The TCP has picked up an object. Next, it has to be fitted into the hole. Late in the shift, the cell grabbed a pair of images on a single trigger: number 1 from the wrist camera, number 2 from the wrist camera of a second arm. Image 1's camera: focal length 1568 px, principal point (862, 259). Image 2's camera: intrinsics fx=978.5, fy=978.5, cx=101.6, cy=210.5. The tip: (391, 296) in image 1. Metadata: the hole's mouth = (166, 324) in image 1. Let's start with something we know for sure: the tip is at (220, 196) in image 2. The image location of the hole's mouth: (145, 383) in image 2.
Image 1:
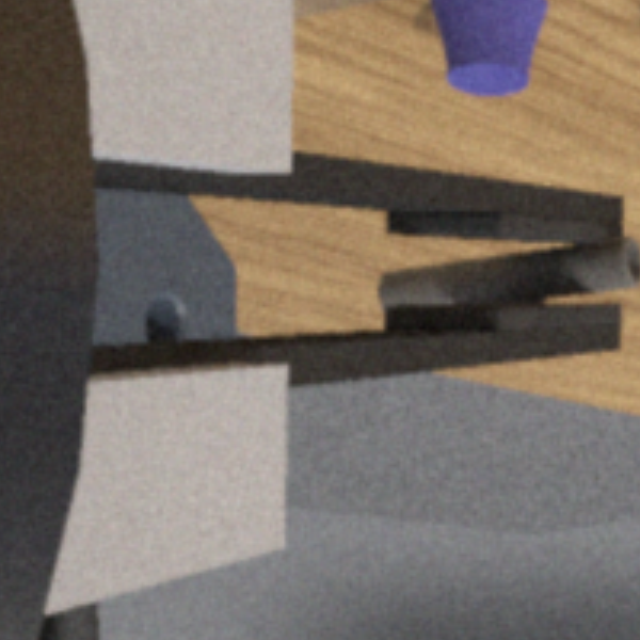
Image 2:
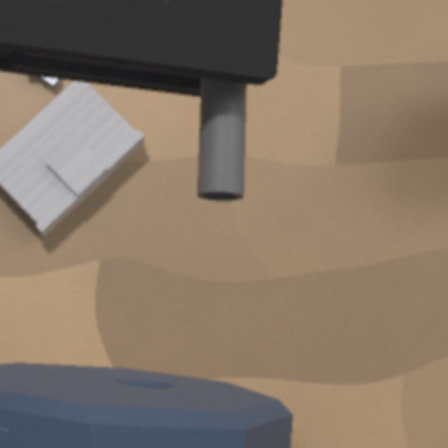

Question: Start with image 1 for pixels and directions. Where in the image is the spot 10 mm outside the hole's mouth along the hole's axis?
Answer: (239, 325)
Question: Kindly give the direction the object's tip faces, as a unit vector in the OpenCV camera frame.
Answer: [-0.96, 0.13, 0.23]
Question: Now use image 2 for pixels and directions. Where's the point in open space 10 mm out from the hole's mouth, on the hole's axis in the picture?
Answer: (151, 302)
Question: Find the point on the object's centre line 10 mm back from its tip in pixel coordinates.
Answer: (222, 123)
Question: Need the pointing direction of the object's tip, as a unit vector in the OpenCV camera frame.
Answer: [-0.05, 0.98, -0.20]
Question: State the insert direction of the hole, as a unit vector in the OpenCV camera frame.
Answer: [-0.08, 1.00, -0.06]
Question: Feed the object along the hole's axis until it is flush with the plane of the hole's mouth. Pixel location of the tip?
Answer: (206, 383)
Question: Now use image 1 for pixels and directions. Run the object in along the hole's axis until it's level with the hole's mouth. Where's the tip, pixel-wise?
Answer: (215, 293)
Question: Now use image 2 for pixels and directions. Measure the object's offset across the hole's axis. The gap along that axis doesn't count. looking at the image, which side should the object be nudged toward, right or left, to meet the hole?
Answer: left
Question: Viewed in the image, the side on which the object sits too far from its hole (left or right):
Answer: Right
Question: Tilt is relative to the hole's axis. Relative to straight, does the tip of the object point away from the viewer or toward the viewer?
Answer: toward
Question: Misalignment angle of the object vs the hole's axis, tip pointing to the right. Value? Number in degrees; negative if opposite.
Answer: +2
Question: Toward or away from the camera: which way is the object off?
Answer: Away from the camera
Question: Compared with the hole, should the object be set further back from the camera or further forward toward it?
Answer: Further forward
